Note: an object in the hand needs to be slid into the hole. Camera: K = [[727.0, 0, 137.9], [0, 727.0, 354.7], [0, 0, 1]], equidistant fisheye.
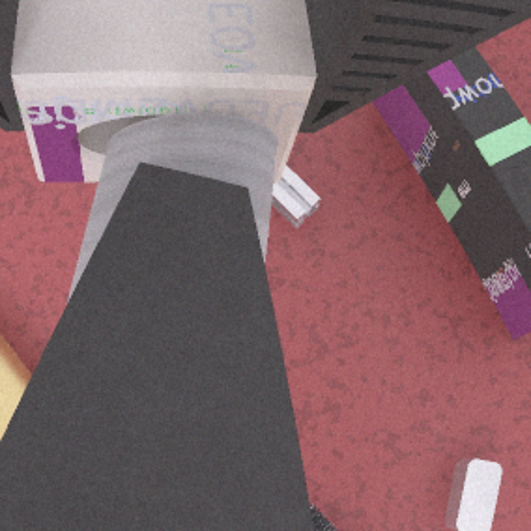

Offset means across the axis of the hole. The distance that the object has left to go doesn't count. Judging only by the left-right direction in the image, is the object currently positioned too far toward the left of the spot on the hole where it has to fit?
No

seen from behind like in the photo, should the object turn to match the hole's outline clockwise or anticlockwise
clockwise

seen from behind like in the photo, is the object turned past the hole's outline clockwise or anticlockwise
anticlockwise

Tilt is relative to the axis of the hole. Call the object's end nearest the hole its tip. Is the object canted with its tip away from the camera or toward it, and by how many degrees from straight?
Tip away from the camera, 9.1°

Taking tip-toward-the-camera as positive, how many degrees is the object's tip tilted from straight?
-9.1 degrees

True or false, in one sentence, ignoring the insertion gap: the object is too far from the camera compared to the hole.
False, it is not too far from the camera.

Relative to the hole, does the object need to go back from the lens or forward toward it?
Back from the lens, 3.2 mm.

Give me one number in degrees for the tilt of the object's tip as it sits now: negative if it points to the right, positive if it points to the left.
-9.8°

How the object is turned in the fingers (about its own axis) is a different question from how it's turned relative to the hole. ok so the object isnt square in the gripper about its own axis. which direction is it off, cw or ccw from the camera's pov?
ccw

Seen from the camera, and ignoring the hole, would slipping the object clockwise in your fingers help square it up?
Yes
